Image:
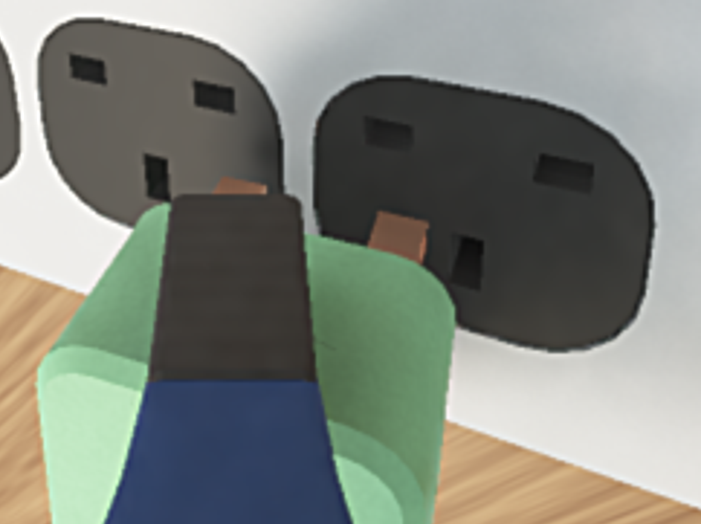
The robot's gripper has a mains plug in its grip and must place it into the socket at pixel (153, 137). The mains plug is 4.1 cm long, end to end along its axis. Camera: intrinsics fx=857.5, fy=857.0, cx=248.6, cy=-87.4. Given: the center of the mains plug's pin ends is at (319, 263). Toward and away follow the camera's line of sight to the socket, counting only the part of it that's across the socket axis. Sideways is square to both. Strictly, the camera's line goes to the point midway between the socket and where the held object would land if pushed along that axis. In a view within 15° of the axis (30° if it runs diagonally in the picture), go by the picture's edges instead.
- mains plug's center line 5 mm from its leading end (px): (310, 289)
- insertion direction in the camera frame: [0.42, -0.31, 0.85]
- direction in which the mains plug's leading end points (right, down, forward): [0.33, -0.33, 0.88]
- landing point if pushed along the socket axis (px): (329, 244)
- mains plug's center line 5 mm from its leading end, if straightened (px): (306, 288)
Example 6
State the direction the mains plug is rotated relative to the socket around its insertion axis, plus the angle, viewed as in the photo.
clockwise, 2°
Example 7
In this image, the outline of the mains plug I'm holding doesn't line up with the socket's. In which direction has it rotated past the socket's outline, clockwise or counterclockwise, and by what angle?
Clockwise, 2°.
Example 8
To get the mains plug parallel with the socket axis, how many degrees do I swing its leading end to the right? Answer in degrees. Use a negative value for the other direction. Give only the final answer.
5
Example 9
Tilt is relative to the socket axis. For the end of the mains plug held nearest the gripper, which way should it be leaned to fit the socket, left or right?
left
